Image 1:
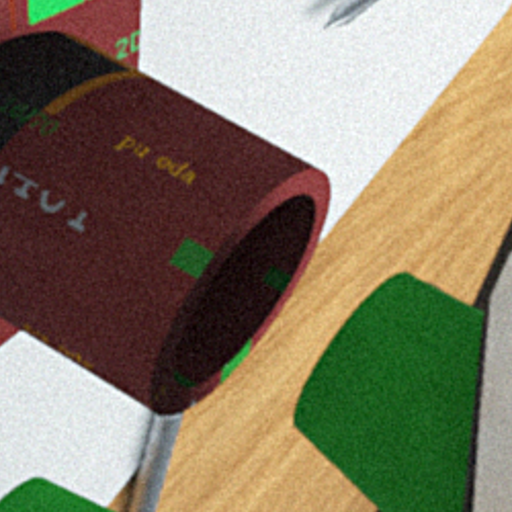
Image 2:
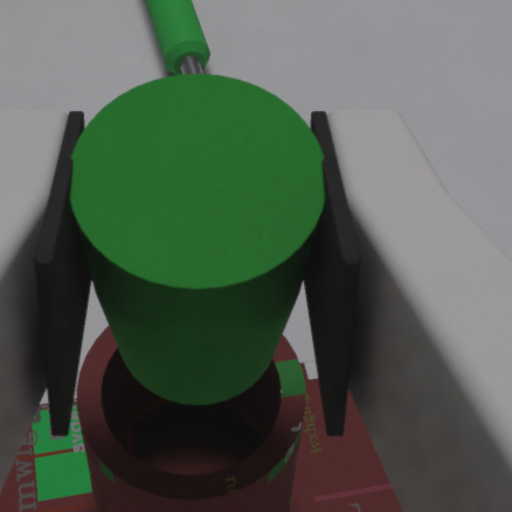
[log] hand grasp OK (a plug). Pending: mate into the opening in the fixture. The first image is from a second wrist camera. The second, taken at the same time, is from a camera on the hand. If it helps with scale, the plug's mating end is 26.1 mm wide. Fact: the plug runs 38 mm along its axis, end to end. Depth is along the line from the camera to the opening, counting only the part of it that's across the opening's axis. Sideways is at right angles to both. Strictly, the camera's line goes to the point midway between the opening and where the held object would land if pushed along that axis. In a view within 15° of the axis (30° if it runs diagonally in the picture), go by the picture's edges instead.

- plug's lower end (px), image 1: [356, 348]
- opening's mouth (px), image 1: [251, 288]
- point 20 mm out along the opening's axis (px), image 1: [385, 365]
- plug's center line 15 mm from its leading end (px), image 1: [452, 417]
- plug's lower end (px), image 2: [197, 327]
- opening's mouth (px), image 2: [191, 389]
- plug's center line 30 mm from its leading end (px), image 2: [197, 213]
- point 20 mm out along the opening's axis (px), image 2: [189, 315]
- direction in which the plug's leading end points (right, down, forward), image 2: [0.00, 0.56, 0.83]
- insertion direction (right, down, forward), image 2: [0.00, 0.65, 0.76]
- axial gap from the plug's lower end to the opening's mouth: 15.4 mm
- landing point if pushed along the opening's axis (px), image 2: [197, 383]
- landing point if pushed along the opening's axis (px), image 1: [254, 289]
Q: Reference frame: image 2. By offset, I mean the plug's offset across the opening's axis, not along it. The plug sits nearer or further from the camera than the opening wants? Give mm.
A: Further, 1.0 mm.
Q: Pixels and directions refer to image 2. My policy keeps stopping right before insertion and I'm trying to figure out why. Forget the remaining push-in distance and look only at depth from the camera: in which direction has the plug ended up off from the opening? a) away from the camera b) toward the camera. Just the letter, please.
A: a
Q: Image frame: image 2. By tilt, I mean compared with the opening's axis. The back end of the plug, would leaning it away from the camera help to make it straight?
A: Yes
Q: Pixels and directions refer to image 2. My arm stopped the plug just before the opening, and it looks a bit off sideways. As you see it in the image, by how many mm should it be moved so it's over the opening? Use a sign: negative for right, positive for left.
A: +1.0 mm
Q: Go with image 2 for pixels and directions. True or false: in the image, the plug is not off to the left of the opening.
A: True
